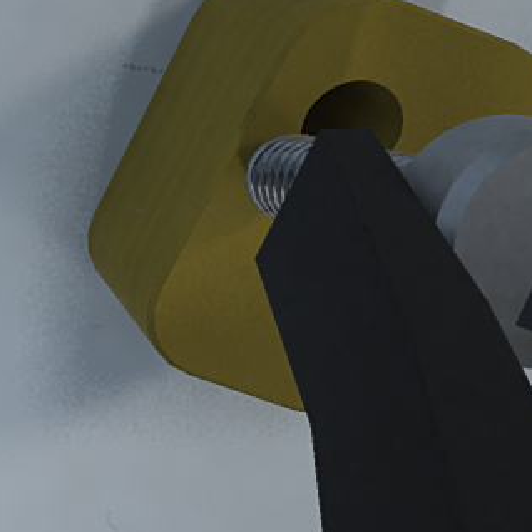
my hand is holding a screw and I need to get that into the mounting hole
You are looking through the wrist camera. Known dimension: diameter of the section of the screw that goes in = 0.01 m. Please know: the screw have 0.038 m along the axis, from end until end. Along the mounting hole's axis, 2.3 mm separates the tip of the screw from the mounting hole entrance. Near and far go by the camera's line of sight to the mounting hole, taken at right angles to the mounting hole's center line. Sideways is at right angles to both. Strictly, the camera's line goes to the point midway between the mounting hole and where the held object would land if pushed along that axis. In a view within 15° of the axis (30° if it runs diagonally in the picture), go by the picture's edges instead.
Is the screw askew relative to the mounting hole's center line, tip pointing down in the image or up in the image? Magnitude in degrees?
down, 10.4 degrees
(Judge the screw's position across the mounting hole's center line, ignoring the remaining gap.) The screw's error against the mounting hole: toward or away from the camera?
Toward
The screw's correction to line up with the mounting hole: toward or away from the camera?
Away
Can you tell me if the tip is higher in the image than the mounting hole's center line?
no
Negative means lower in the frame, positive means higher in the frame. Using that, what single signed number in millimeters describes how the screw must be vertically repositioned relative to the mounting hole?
+8.0 mm
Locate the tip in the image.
(287, 176)
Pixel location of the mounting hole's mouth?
(351, 129)
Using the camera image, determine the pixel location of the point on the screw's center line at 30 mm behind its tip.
(486, 228)
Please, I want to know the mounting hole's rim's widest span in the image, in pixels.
108 px
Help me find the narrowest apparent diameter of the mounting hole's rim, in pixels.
88 px
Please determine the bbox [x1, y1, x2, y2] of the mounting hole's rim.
[301, 80, 402, 176]
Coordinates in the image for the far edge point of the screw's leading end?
(322, 196)
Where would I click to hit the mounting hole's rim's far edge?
(390, 152)
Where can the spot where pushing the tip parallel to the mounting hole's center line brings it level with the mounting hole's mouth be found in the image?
(276, 169)
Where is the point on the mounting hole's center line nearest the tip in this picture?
(363, 135)
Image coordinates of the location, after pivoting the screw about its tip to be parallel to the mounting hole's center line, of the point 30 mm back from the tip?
(468, 296)
